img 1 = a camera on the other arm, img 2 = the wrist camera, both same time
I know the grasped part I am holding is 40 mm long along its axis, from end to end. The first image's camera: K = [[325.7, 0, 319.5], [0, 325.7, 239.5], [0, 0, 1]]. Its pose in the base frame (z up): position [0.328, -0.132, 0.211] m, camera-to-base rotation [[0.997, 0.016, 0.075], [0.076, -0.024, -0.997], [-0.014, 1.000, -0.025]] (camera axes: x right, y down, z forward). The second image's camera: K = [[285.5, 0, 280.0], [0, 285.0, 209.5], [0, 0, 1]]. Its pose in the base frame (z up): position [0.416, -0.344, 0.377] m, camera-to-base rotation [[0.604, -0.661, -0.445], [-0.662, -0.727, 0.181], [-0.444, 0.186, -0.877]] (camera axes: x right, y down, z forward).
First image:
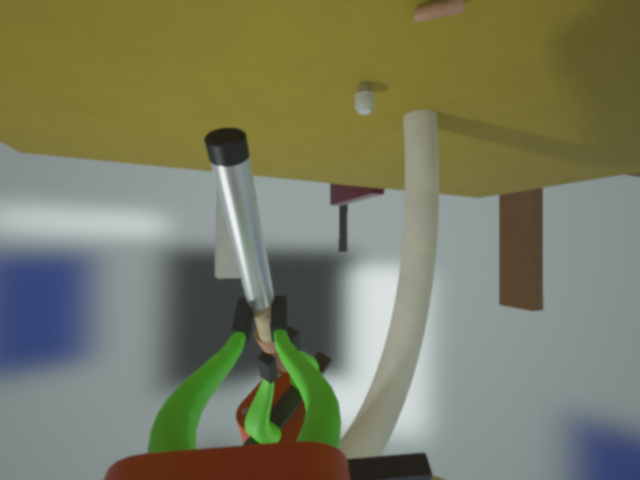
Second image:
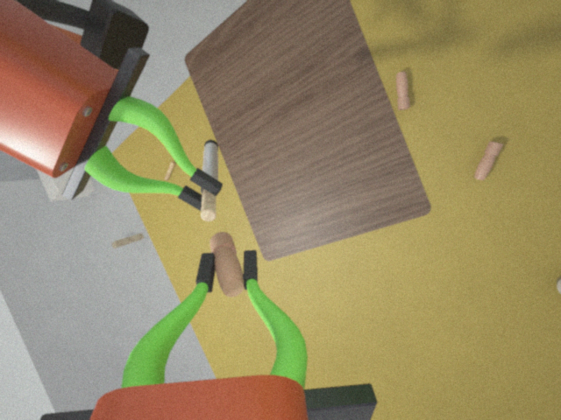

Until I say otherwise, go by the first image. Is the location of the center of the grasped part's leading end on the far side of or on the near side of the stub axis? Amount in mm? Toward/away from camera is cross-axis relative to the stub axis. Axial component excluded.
far side, 10.9 mm
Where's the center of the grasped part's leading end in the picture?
[265, 331]
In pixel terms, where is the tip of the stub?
[268, 335]
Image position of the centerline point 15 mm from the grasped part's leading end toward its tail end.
[274, 345]
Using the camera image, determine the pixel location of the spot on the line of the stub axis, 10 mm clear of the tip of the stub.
[270, 346]
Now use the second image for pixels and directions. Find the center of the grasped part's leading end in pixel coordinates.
[221, 241]
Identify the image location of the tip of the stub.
[208, 216]
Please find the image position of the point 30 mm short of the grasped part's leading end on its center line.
[230, 275]
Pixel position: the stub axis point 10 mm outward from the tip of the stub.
[208, 227]
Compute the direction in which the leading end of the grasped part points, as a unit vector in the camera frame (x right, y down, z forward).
[-0.31, -0.43, 0.85]
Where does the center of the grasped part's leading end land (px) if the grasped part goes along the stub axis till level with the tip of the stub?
[221, 227]
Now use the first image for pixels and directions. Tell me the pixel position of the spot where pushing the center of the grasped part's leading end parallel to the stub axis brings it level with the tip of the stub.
[262, 317]
